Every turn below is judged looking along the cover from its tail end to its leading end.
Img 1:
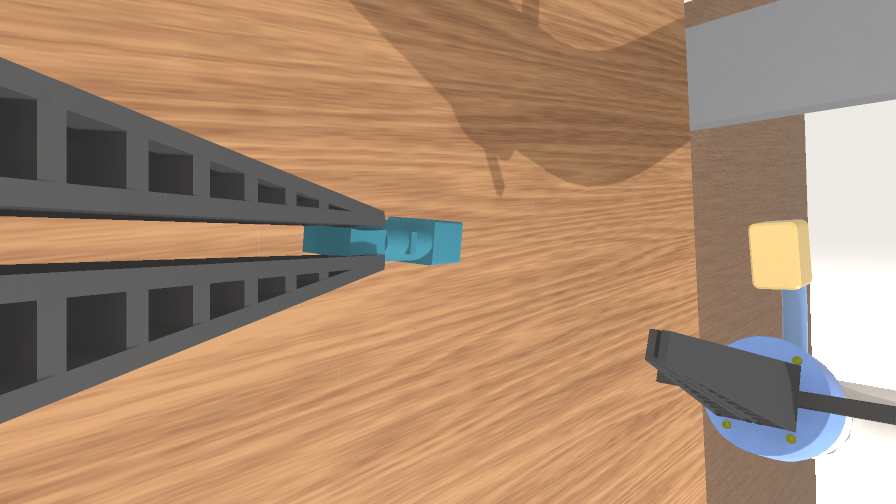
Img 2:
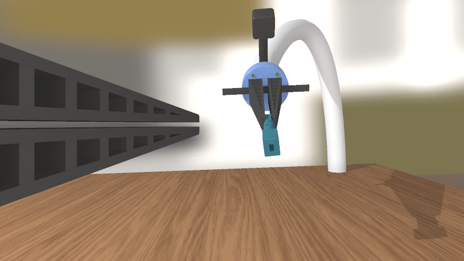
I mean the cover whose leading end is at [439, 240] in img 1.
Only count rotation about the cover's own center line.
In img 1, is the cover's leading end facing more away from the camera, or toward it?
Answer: away
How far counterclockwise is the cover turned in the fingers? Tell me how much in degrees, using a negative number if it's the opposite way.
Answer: -5
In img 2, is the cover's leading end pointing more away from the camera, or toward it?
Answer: toward
